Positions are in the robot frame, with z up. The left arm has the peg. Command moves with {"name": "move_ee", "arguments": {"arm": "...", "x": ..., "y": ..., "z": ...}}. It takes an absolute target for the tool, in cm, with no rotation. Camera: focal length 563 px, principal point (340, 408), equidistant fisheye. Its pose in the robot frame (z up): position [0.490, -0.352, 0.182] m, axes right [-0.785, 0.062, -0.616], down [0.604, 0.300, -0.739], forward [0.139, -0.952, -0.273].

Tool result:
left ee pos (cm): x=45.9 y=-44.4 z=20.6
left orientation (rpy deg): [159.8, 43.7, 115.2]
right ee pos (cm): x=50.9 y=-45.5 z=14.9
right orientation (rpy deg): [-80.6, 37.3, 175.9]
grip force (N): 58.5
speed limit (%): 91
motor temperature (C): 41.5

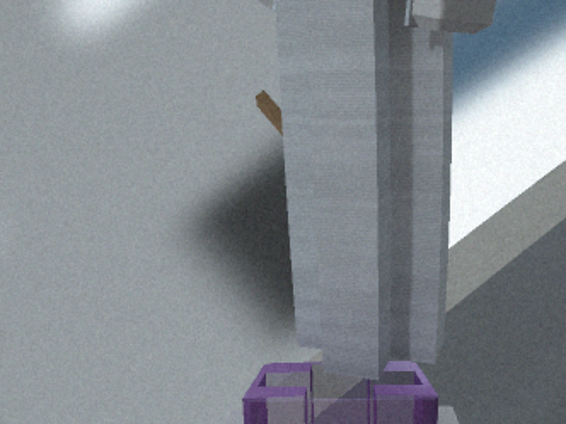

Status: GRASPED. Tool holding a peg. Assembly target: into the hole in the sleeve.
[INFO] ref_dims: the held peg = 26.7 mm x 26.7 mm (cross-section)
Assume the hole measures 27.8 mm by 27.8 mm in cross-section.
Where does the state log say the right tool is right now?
x=50.9 y=-45.5 z=14.9
